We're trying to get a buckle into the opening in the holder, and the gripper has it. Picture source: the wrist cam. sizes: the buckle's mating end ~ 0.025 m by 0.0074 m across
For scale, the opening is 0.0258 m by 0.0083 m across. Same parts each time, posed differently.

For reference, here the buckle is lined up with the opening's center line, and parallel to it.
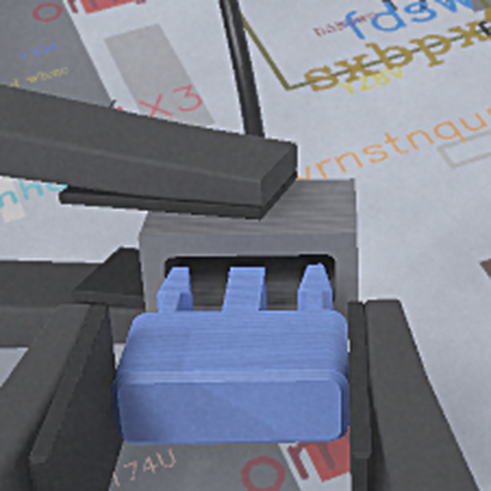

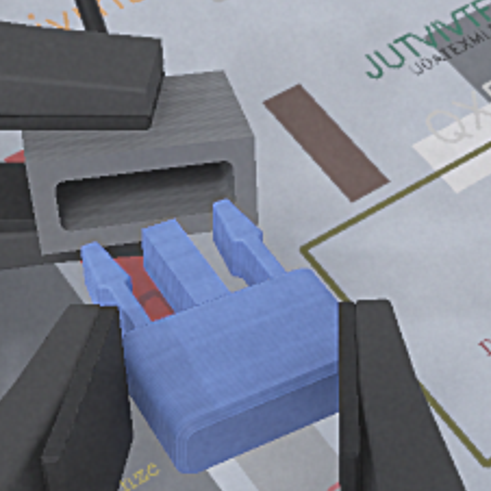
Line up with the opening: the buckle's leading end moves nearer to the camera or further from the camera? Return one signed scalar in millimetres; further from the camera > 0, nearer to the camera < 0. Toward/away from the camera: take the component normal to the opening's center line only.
-2.1

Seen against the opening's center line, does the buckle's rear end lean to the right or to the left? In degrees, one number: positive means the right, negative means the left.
+15

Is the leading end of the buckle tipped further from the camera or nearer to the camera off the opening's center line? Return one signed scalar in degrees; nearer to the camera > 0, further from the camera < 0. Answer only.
+14

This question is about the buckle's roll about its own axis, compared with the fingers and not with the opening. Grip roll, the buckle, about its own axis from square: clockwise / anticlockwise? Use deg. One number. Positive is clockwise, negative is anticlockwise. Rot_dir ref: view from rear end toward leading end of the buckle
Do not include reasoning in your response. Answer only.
+7
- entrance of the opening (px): x=147, y=196
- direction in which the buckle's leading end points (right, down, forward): [-0.52, -0.66, 0.54]
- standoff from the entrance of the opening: 9.3 mm

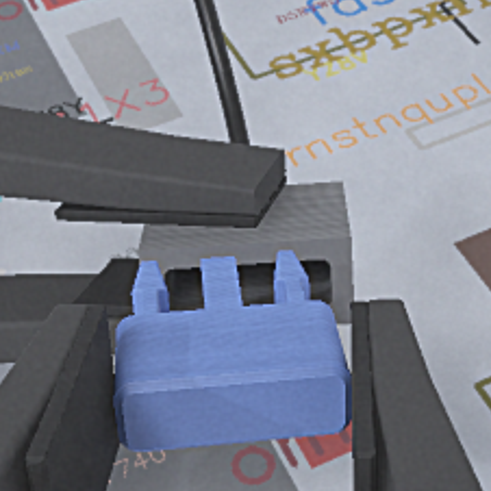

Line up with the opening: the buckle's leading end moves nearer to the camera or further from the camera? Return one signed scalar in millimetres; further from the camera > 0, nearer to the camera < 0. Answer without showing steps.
+4.5

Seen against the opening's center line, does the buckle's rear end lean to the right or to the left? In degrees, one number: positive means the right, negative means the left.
+6

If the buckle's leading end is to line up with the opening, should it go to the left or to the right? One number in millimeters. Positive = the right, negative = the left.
+4.6

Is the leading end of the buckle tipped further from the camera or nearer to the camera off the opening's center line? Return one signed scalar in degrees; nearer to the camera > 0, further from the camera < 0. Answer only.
+2

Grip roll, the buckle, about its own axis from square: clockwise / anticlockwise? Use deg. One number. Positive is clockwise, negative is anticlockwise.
0
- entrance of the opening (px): x=248, y=288
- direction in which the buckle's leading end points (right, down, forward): [-0.13, -0.53, 0.84]
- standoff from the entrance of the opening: 6.5 mm

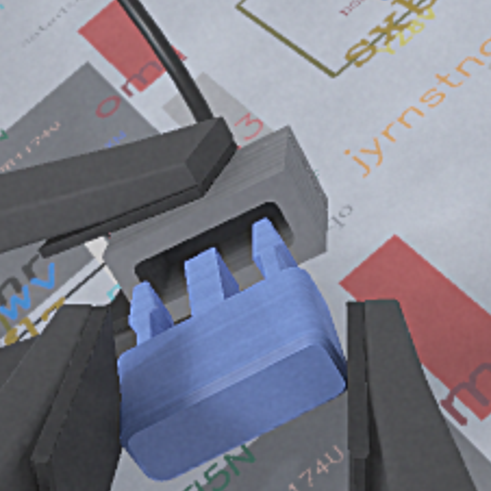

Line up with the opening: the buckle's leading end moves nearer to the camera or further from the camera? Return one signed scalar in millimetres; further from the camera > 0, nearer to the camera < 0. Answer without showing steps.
+2.8

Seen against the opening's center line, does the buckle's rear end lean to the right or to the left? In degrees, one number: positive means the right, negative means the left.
+11

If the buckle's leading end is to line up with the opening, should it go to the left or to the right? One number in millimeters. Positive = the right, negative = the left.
-0.2

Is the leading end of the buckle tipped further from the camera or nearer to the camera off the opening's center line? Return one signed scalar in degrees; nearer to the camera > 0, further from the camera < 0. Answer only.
+3

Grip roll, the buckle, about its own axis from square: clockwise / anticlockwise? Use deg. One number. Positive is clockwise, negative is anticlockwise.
-25
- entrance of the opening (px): x=214, y=254
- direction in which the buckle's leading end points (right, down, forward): [-0.17, -0.55, 0.82]
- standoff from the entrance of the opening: 12.6 mm

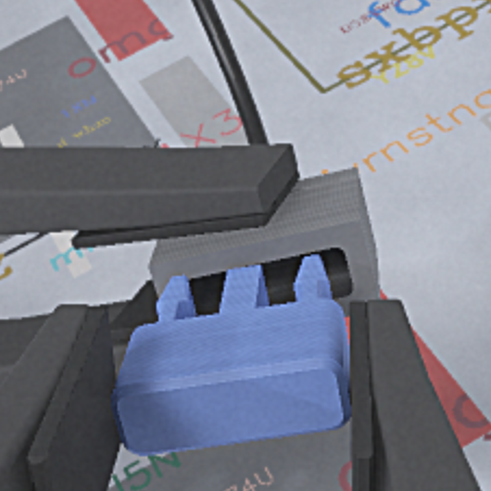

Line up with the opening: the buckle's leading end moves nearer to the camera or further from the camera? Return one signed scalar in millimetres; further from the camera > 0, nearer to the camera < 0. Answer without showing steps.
+0.6

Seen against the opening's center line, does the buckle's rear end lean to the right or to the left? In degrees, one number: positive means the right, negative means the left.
0

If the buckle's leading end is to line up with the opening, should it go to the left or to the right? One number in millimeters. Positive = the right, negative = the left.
+2.4

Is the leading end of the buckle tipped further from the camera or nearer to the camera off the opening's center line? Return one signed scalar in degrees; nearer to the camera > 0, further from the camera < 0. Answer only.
0

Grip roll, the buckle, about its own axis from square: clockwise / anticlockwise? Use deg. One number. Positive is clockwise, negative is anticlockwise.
-8
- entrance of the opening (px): x=265, y=288
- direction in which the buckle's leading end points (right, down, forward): [0.01, -0.48, 0.88]
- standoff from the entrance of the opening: 2.2 mm

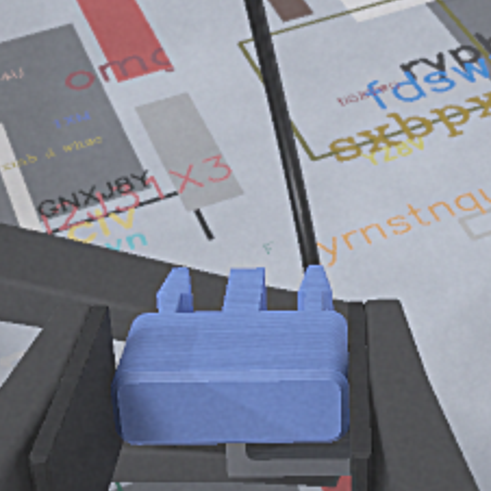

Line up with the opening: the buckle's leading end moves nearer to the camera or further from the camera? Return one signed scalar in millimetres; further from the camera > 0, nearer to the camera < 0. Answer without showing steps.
+30.1

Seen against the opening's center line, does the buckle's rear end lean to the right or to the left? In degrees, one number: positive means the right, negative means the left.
0

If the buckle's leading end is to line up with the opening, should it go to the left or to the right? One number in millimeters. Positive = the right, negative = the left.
+13.2

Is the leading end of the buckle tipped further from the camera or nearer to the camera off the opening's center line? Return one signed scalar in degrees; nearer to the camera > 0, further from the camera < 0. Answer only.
0

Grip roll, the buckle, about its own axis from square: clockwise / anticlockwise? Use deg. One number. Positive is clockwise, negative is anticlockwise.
0
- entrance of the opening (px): x=321, y=438
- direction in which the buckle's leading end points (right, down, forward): [0.01, -0.48, 0.88]
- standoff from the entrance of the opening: 8.1 mm

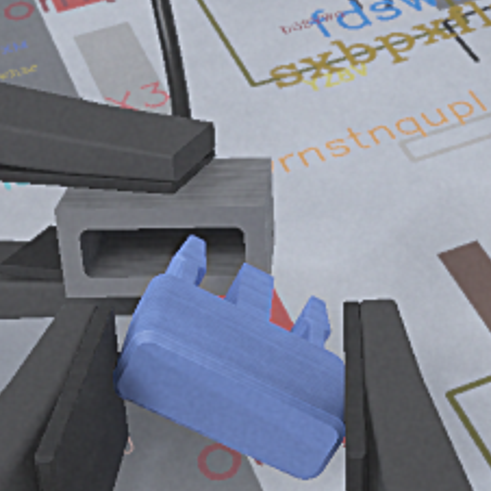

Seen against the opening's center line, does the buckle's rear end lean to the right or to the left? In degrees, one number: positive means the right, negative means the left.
0

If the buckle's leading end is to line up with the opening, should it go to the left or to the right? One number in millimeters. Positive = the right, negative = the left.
-13.8

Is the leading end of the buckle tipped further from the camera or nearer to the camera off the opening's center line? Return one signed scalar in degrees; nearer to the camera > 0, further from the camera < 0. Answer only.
0

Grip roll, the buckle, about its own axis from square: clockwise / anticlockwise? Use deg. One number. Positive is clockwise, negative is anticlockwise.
+30
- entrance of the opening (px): x=163, y=252
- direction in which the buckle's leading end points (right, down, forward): [0.01, -0.48, 0.88]
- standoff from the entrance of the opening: 11.5 mm

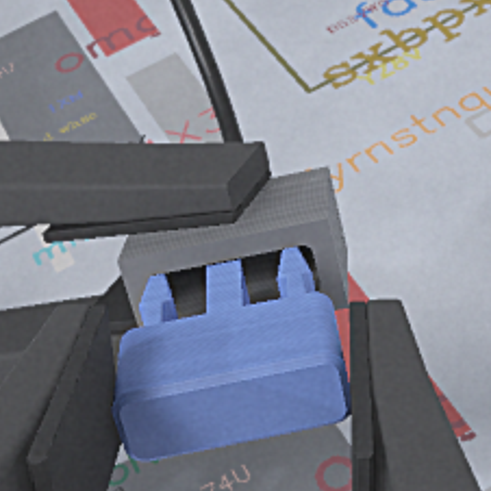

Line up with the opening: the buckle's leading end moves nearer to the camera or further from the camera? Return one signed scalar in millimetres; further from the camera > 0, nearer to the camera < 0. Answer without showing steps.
+1.7

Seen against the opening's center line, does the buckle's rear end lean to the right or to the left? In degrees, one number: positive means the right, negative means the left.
+6

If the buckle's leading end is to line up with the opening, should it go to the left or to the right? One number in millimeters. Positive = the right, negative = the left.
+0.8

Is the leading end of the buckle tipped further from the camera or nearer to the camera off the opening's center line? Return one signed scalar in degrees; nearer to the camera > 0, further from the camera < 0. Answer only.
0

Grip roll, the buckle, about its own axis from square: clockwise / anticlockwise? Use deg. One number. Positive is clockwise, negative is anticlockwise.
-9
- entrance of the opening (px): x=233, y=284
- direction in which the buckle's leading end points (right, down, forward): [-0.09, -0.50, 0.86]
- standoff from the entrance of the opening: 3.7 mm
